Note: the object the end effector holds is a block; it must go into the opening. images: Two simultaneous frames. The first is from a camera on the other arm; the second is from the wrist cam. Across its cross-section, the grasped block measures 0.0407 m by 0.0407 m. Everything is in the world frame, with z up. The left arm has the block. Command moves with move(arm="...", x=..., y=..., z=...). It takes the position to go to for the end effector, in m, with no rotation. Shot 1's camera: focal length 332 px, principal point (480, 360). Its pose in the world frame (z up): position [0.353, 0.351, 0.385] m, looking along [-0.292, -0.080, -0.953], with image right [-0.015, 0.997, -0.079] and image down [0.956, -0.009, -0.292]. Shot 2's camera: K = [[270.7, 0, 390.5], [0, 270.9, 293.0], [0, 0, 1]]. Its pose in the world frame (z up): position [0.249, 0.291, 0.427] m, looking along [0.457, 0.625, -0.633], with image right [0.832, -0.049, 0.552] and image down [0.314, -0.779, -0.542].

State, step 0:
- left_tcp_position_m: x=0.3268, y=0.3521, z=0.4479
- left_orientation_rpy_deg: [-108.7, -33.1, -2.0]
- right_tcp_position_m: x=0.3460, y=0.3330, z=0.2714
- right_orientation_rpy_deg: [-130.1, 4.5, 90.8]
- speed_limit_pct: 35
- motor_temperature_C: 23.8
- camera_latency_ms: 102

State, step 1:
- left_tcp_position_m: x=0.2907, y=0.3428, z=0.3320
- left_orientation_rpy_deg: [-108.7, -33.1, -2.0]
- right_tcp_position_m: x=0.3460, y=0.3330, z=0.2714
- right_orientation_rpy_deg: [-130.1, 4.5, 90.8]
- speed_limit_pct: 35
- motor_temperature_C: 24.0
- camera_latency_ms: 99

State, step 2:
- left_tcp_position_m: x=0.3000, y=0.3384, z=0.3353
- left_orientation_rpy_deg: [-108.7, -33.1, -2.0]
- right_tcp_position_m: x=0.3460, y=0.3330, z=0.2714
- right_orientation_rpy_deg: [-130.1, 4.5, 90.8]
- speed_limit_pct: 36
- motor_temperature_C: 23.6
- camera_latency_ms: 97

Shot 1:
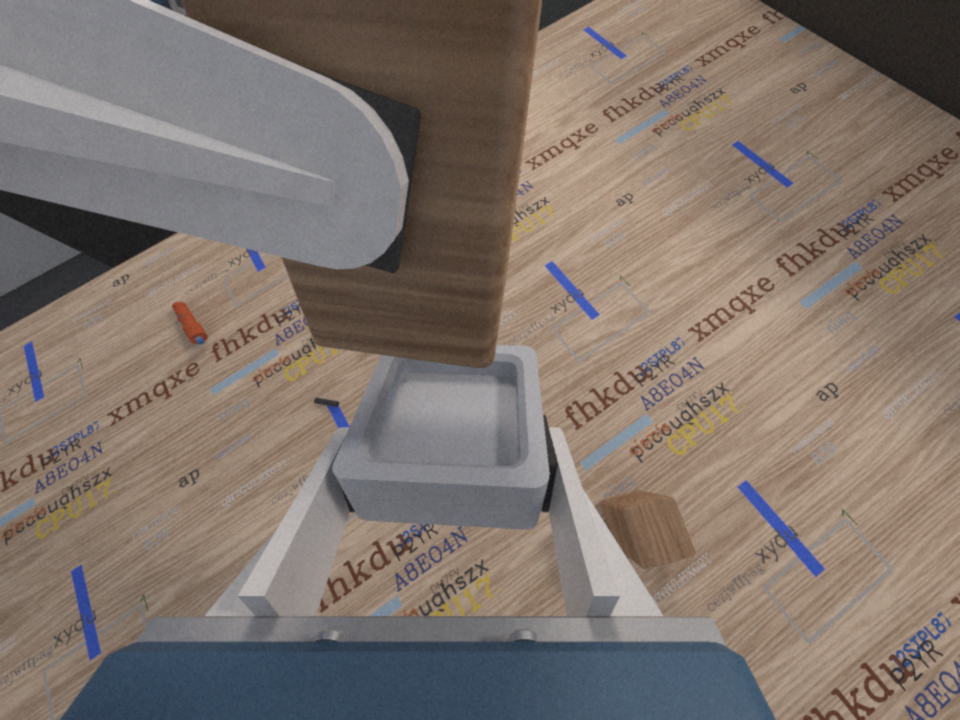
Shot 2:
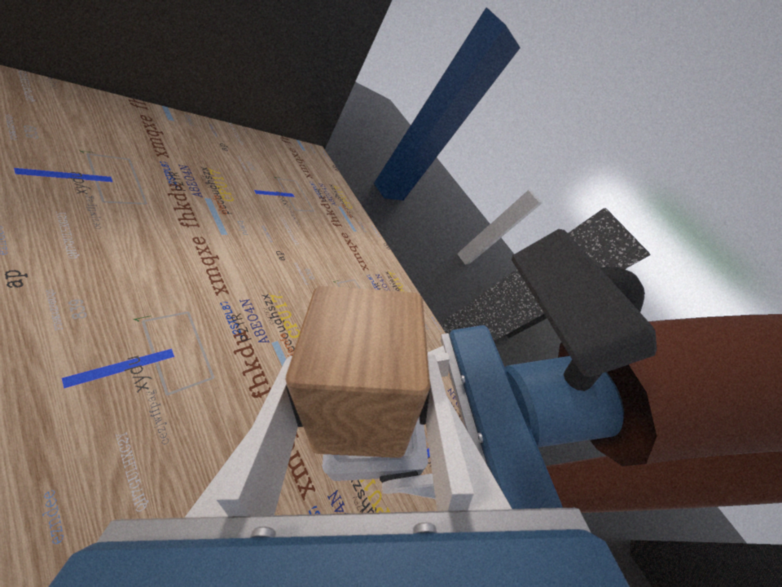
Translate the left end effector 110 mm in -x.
move(arm="left", x=0.1900, y=0.3384, z=0.3353)
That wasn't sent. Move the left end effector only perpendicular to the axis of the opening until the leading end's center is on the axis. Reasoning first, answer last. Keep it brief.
Now at x=0.3000, y=0.3384, z=0.3353
Move by x=0.0047, y=0.0060, z=0.0026
x: 0.3000 + 0.0047 = 0.3047
y: 0.3384 + 0.0060 = 0.3444
z: 0.3353 + 0.0026 = 0.3379
Final answer: move(arm="left", x=0.3047, y=0.3444, z=0.3379)
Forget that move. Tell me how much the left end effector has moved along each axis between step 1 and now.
x=0.0093, y=-0.0044, z=0.0033
